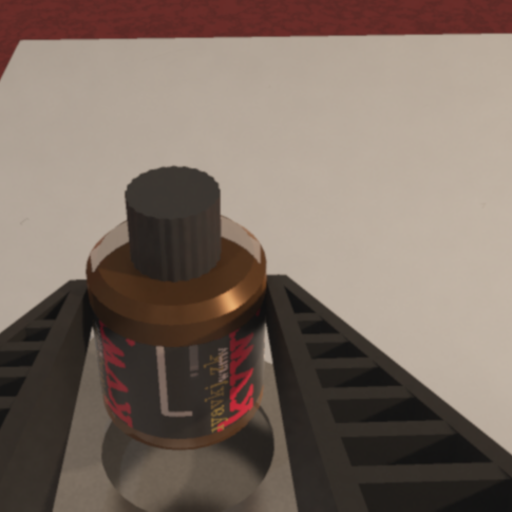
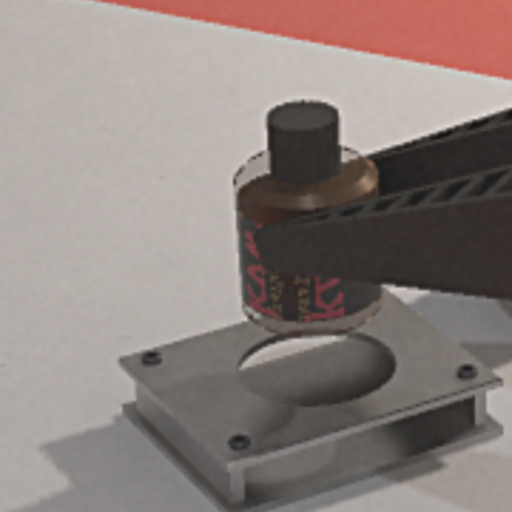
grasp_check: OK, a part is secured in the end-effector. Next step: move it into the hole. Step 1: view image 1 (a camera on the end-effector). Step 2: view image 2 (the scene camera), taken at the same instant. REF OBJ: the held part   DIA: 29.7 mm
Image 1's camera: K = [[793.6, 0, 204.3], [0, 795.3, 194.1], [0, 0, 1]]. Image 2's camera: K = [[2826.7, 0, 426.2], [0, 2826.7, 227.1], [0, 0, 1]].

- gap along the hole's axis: 13.9 mm
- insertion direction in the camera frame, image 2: [0.03, 0.90, 0.44]
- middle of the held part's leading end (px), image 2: (312, 309)
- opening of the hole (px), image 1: (187, 440)
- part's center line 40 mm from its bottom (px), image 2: (303, 135)
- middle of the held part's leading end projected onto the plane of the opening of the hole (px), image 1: (185, 440)
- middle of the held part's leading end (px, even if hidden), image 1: (183, 391)
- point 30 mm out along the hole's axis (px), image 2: (310, 239)
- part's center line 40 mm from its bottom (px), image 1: (173, 215)
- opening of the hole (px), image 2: (316, 366)
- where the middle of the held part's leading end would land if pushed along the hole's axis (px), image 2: (315, 366)
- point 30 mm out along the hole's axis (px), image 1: (182, 327)
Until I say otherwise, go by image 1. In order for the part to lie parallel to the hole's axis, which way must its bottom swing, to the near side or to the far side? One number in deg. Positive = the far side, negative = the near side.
0
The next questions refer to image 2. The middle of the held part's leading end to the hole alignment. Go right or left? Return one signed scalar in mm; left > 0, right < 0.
-0.2
